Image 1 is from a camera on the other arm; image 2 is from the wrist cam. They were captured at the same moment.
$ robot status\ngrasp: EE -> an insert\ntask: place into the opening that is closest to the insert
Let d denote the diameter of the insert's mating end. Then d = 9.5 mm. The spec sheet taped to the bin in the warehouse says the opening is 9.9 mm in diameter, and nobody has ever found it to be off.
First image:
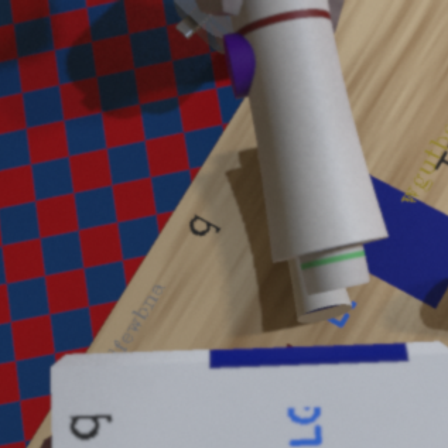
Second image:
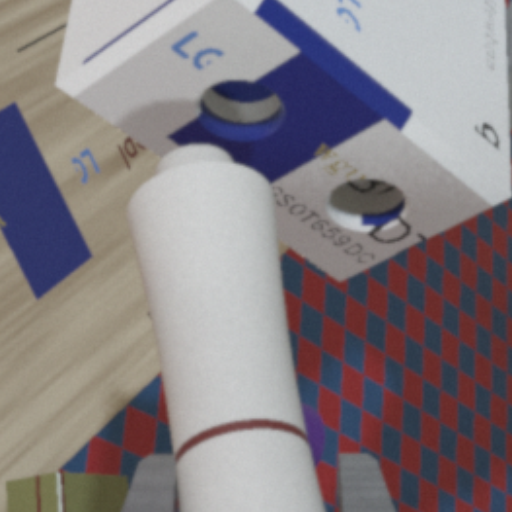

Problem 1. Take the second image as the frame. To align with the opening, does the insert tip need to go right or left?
right
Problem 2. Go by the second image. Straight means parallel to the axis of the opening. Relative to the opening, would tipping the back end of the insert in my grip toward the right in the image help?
No
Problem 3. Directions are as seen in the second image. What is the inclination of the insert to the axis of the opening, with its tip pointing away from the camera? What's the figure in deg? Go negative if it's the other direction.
-1
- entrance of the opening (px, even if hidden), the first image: (319, 353)
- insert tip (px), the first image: (338, 288)
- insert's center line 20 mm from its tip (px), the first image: (309, 155)
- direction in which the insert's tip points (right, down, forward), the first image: [0.21, 0.98, 0.04]
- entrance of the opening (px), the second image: (240, 110)
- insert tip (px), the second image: (194, 169)
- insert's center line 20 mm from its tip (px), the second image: (217, 309)
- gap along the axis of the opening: 9.7 mm
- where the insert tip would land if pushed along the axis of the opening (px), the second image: (201, 108)
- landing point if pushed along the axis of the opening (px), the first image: (341, 354)
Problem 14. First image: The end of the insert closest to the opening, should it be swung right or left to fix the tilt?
It should be swung left.
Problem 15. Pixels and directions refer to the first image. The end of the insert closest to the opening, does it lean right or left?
It leans right.
